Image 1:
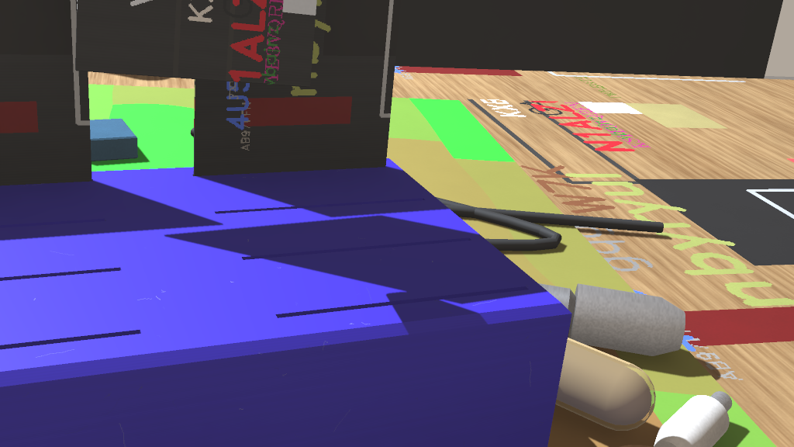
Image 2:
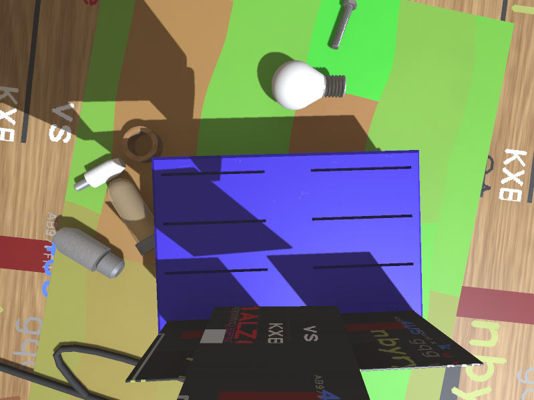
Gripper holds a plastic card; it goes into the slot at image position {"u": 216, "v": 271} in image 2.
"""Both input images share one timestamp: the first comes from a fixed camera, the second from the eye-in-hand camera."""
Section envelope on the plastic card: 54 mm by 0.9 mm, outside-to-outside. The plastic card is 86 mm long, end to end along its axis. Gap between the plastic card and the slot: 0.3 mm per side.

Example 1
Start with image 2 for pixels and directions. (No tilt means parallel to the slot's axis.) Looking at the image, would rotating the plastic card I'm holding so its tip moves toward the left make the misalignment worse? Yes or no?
No

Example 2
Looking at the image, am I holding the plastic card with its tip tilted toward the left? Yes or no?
No

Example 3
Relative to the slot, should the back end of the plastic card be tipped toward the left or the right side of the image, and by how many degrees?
Toward the right side, 3 degrees

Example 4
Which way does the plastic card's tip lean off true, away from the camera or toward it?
Toward

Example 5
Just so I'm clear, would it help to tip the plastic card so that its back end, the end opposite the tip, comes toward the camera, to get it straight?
Yes

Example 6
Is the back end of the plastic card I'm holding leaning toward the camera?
No.

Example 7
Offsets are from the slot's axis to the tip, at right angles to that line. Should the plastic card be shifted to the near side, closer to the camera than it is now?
Yes

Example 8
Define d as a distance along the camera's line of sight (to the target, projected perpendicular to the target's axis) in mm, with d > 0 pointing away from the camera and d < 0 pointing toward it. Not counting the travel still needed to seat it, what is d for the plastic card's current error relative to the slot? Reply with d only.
3.6

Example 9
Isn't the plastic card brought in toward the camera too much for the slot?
No

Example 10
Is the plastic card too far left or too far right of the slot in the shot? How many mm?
Right, 30.7 mm

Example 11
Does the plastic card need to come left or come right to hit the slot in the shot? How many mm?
Left, 30.7 mm
